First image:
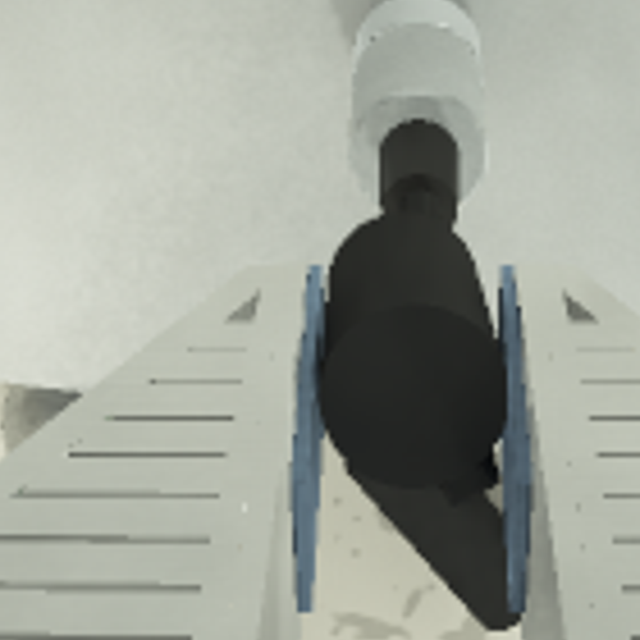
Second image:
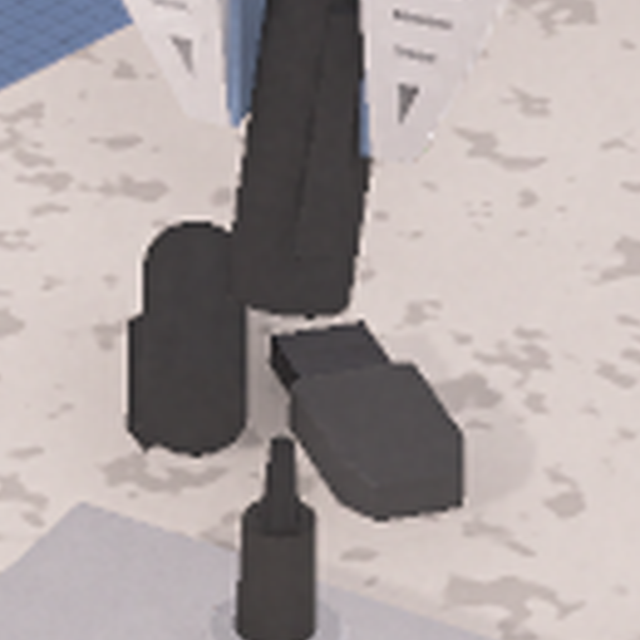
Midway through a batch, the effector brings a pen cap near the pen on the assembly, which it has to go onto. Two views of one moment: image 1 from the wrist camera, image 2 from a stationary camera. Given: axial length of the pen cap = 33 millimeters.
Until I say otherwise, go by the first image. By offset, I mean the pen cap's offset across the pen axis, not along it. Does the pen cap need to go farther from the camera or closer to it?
Farther from the camera, by 3.6 mm.

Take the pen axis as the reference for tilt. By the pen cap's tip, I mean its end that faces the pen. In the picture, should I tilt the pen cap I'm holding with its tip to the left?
No

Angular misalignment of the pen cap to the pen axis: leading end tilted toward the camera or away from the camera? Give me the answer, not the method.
away

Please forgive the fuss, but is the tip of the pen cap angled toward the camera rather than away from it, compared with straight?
No

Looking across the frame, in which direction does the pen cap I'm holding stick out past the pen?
To the left.
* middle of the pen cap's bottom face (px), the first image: [402, 285]
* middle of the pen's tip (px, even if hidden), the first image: [419, 249]
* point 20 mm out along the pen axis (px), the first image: [420, 355]
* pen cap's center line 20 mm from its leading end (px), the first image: [409, 346]
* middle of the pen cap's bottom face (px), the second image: [286, 297]
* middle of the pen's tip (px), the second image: [282, 442]
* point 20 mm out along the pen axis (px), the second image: [289, 269]
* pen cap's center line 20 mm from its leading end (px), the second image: [315, 103]
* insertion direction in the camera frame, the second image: [-0.03, 0.85, 0.52]
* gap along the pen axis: 14.5 mm
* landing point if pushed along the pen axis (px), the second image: [281, 421]
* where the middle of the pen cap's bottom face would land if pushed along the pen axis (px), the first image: [403, 213]

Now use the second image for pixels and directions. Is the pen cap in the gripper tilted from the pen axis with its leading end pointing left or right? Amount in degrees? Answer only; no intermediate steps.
6.1° left

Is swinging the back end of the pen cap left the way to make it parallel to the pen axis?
yes
